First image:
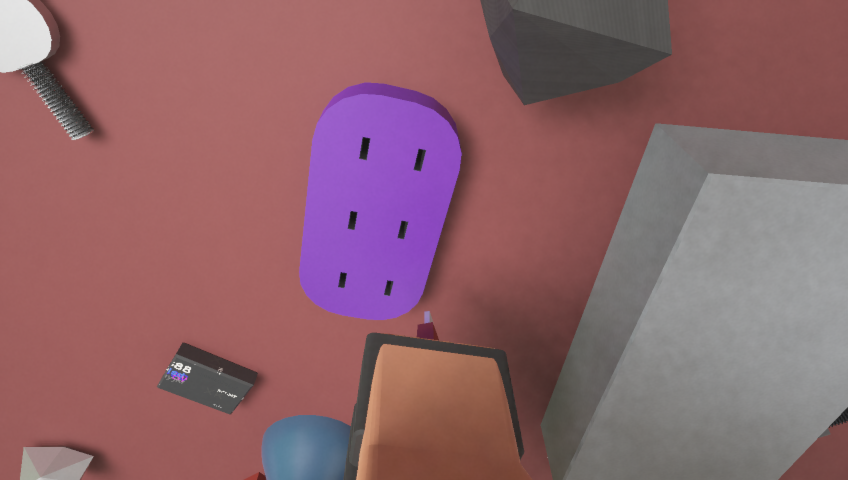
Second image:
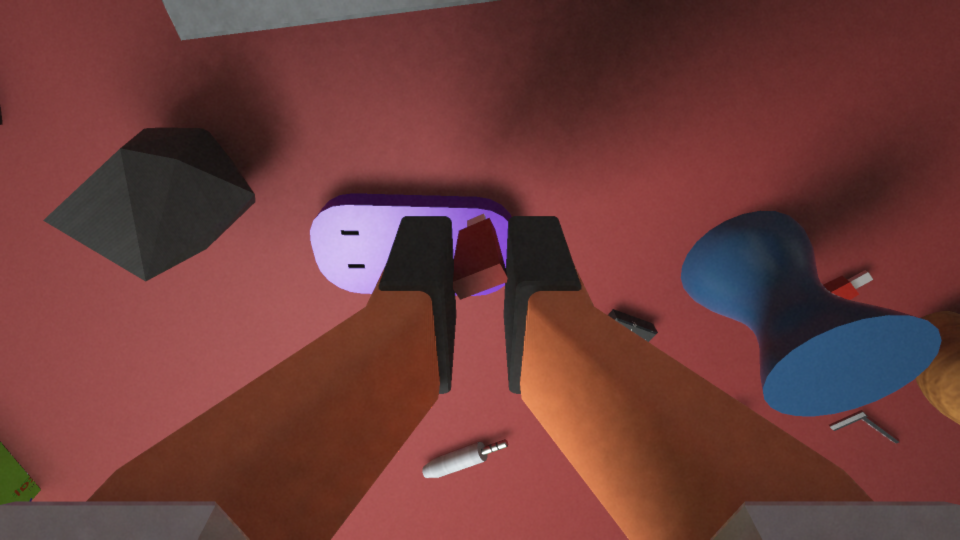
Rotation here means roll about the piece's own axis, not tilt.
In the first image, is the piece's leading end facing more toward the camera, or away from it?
Away
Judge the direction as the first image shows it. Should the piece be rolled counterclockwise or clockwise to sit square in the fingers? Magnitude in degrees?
Clockwise, 25 degrees
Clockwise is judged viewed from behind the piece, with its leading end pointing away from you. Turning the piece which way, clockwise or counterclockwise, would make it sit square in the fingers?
Clockwise
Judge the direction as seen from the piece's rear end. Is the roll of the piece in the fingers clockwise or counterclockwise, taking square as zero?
Counterclockwise
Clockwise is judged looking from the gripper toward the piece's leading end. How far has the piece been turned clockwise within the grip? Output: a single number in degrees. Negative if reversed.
-25
